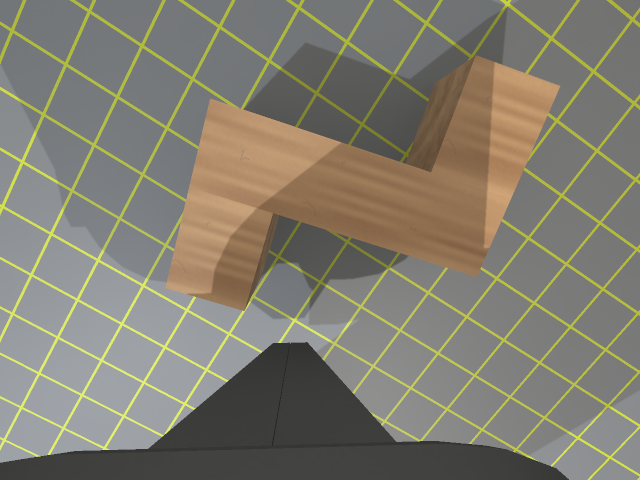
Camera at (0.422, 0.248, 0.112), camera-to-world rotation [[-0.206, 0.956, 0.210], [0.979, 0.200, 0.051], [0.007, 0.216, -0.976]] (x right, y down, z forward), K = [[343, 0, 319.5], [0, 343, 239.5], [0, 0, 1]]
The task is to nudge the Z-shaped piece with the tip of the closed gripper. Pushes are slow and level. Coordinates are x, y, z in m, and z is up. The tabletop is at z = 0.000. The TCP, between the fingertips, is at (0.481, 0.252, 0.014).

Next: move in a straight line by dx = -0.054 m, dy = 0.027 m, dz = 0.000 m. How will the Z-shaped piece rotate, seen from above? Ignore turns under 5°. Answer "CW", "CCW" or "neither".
CCW

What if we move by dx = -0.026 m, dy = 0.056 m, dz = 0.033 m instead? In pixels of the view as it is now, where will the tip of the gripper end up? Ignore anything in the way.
(556, 378)

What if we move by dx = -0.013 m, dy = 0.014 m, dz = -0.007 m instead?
(342, 314)
